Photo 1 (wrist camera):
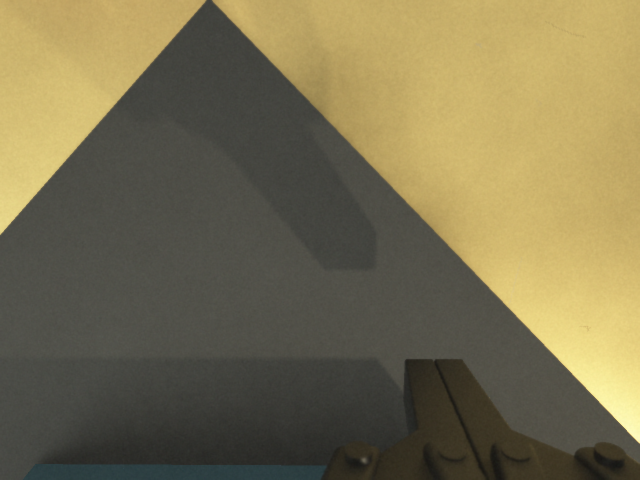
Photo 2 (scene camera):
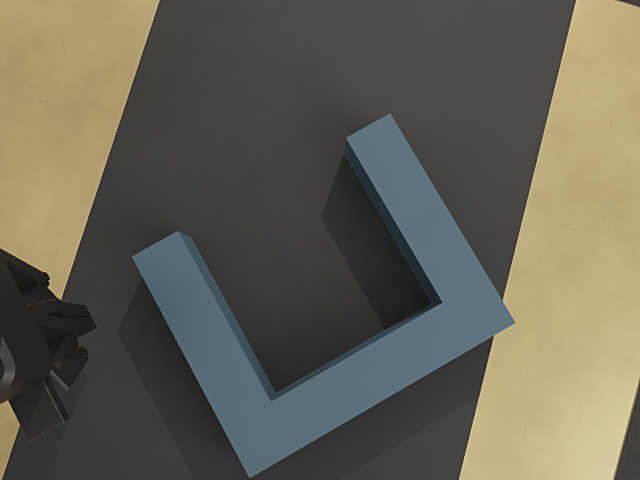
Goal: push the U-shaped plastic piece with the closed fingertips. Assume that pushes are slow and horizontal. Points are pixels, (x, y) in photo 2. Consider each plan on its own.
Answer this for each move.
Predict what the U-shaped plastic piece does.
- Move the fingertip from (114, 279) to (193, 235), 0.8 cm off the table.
It slides, and turns clockwise by about 10° (seen from above).
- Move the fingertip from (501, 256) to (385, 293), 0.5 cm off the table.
It slides along with almost no turn.
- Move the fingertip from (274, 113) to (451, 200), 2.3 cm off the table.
It slides, and turns clockwise by about 25° (seen from above).
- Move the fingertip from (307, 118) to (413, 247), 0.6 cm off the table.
It slides, and turns clockwise by about 10° (seen from above).
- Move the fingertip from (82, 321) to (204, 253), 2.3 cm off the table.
It slides, and turns clockwise by about 10° (seen from above).
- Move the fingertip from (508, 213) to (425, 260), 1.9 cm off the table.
It slides along with almost no turn.
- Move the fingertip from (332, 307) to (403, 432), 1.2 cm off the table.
It slides along with almost no turn.
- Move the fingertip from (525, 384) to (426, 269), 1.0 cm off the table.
It slides, and turns counterclockwise by about 25° (seen from above).
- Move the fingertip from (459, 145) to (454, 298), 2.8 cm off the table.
It slides, and turns clockwise by about 15° (seen from above).
